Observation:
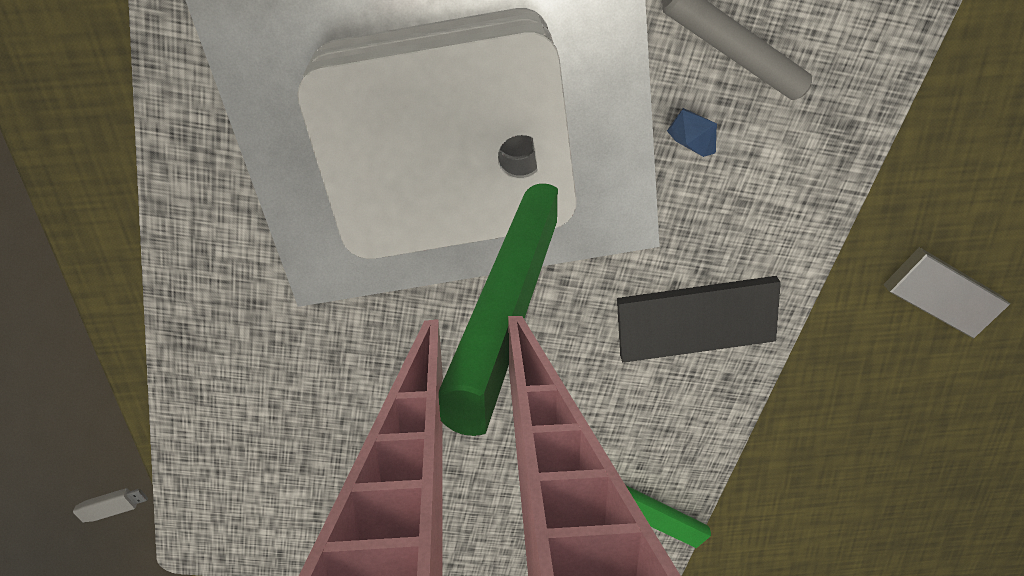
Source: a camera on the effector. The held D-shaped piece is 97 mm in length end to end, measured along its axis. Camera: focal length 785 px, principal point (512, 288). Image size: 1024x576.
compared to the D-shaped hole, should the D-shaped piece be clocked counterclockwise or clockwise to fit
counterclockwise
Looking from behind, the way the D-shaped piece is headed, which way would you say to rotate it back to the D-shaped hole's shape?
Counterclockwise.
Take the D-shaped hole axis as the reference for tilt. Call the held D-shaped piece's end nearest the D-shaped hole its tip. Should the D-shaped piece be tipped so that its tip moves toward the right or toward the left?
Its tip should move toward the left.
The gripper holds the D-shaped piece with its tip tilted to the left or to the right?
The tip is tilted to the right.
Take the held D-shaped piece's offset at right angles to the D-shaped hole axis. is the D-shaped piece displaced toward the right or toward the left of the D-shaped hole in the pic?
toward the right
